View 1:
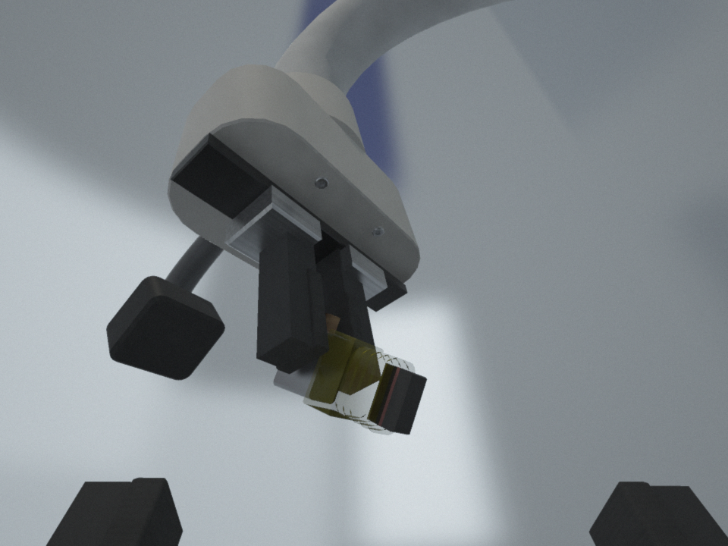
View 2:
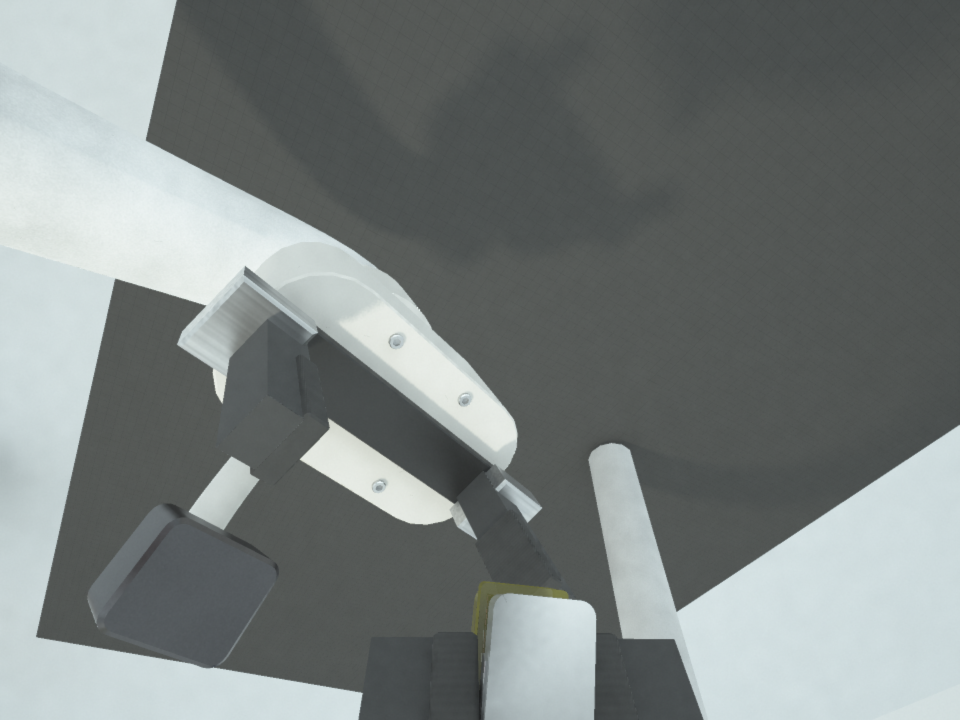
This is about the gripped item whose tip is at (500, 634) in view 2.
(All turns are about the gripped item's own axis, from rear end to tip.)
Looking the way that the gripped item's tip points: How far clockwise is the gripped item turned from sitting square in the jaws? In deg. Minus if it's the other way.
5
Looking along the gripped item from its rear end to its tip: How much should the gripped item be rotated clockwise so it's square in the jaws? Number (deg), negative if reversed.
-5
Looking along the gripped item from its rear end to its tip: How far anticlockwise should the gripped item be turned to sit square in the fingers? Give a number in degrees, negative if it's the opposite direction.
5
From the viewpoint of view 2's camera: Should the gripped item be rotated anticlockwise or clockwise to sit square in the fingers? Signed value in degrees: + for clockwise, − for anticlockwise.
-5
